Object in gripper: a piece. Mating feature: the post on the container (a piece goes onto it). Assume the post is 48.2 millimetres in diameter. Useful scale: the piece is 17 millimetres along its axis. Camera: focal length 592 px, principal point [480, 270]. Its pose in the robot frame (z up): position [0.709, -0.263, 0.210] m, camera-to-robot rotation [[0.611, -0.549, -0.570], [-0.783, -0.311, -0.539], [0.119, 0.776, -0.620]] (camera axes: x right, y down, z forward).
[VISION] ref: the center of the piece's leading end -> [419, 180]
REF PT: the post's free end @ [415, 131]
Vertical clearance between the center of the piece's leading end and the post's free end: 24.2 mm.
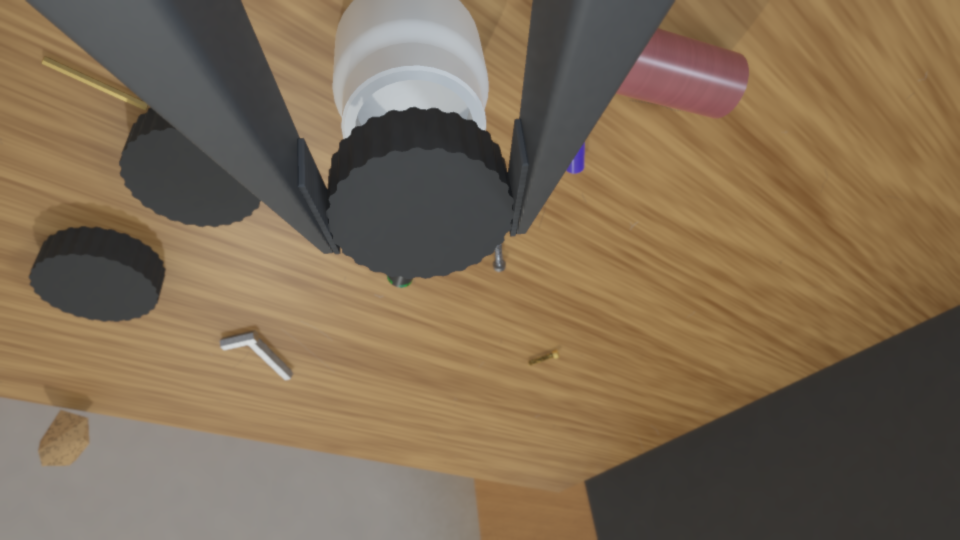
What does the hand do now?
It's lined up and straight, so guide it straight on.
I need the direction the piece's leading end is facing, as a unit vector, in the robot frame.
[0.00, 0.00, -1.00]
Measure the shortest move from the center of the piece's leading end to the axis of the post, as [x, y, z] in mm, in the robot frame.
[-0.1, 0.0, 0.0]
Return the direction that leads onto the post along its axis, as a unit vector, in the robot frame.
[0.00, 0.00, -1.00]
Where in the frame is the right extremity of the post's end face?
[483, 127]
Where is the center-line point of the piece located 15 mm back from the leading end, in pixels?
[421, 215]
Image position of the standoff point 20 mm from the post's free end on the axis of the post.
[418, 171]
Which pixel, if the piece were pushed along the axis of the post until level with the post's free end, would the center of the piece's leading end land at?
[415, 131]
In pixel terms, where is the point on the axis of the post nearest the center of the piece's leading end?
[419, 180]
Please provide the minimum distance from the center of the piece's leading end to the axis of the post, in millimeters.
0.1 mm
